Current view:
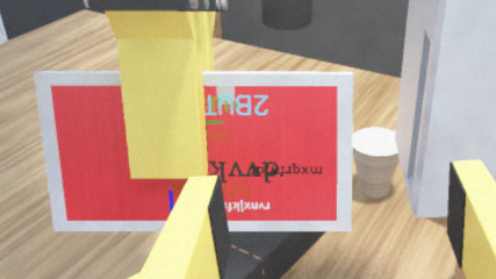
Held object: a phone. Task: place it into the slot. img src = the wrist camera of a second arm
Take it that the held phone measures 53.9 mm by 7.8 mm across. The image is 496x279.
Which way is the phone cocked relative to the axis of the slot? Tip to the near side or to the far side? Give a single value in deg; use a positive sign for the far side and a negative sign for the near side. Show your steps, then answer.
If it were straight, the phone would be seen about 85° from end-on
It's seen about 88° from end-on
Its tail end leans 88 - 85 = 3° to the far side, so its tip points to the near side
Answer: -3
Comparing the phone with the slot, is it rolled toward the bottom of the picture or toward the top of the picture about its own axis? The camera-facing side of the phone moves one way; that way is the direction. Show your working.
Across its tip, its midline runs from [351, 227] to [352, 73]
Matched to the slot, that would run from [350, 215] to [353, 80]
So it's rolled about 20° toward the top of the picture
Answer: up
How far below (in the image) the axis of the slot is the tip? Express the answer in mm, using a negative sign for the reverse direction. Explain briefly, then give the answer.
Tip at [351, 153], slot at [417, 116]
Gap along the axis ≈ 21.7 mm
Pushed straight in, it lands at [414, 153]
Its miss has a component of 36.8 px toward the bottom of the picture
Scale that way ≈ 2.96 px/mm
Offset = 36.8 / 2.96 = 12.4 mm
Answer: +12.4
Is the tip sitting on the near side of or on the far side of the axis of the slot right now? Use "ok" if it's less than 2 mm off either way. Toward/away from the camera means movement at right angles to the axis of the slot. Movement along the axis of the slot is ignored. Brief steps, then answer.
Tip at [351, 153], slot at [417, 116]
Gap along the axis ≈ 21.7 mm
Pushed straight in, it lands at [414, 153]
Its miss has a component of 2.0 px to the far side
Scale that way ≈ 0.55 px/mm
Offset = 2.0 / 0.55 = 3.6 mm
Answer: far side
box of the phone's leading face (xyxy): [350, 71, 353, 231]
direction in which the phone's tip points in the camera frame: [1.00, 0.00, 0.01]
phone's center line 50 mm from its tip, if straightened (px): [203, 152]
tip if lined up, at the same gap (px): [353, 116]
